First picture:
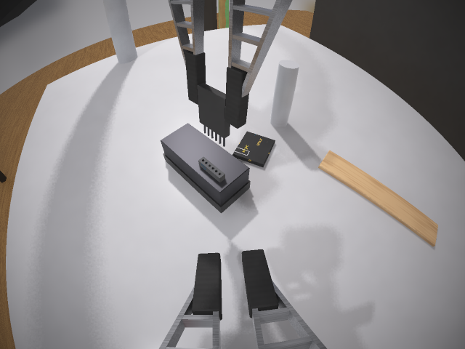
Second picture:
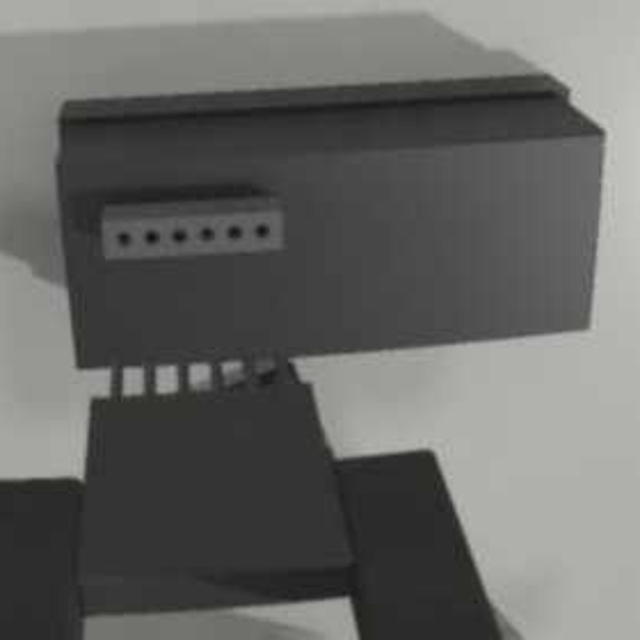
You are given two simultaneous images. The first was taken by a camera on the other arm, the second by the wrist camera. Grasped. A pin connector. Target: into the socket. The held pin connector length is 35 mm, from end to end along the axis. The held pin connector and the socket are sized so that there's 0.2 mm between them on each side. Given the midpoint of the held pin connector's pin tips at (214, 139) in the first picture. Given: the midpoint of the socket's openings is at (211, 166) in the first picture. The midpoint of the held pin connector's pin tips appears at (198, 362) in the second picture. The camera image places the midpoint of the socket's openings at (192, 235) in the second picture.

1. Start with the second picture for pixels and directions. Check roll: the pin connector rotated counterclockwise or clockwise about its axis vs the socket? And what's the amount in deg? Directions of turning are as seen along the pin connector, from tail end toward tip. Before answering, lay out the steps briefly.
Across its tip, its midline runs from (112, 367) to (284, 355)
Matched to the socket, that would run from (112, 366) to (284, 356)
So it's rolled about 1° counterclockwise
So: 1° counterclockwise
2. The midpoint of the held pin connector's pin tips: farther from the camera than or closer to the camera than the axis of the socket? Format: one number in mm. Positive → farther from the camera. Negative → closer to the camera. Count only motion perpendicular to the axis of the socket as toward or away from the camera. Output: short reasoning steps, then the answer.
The second picture: tip at (198, 362), socket at (192, 235)
The first picture: tip at (214, 139), socket at (211, 166)
Let g be the gap along the axis, d the offset away from the second picture's camera, and s the offset to the right in the second picture
s ≈ -0.1 mm
In the second picture it looks 13.6 mm out along the axis: 0.38 g + 0.92 d = 13.6
In the first picture it looks 17.2 mm out along the axis: 0.62 g + 0.47 d + 0.62 s = 17.2
Solving: g = 24.2 mm, d = 4.8 mm
So: 4.8
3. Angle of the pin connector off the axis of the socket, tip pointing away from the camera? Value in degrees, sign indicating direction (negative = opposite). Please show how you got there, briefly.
If it were straight, the pin connector would be seen about 29° from end-on
It's seen about 33° from end-on
Its tail end leans 33 - 29 = 4° farther from the camera, so its tip points closer to the camera
So: -4
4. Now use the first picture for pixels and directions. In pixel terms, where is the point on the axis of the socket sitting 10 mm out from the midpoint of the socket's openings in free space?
(210, 157)
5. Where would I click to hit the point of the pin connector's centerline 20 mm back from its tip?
(213, 113)
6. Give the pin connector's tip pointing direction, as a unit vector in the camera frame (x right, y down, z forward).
[-0.04, 0.63, 0.77]
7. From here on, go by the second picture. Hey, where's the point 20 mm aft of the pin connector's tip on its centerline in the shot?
(207, 479)
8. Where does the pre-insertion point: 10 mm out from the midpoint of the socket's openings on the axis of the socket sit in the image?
(194, 268)
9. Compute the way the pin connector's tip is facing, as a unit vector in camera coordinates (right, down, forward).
[-0.05, -0.32, 0.95]
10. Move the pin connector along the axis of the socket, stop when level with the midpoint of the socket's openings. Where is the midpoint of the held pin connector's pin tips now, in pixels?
(193, 269)
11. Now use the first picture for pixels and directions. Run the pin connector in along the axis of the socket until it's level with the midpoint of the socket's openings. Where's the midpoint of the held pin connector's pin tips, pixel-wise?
(216, 163)
